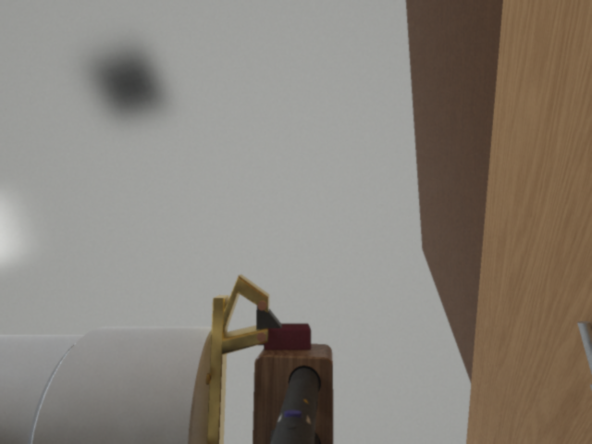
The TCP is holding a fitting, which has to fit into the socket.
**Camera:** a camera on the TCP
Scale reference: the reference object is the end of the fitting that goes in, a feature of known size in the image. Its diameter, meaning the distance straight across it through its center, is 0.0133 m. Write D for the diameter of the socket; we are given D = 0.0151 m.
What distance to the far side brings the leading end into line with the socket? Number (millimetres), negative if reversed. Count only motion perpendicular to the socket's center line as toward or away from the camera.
0

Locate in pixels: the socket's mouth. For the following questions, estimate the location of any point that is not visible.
(304, 382)

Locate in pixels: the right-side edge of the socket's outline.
(320, 386)

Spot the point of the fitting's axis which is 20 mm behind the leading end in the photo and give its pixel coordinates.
(301, 400)

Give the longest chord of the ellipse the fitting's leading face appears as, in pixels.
29

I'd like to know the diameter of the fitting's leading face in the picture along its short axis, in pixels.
27

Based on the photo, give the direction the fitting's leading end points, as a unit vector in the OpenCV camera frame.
[0.10, 0.14, 0.99]

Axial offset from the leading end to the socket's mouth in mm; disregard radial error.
0 mm

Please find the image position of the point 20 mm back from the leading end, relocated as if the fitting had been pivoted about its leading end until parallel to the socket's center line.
(301, 401)

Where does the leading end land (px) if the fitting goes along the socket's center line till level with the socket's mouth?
(304, 382)

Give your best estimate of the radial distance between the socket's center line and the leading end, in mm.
0
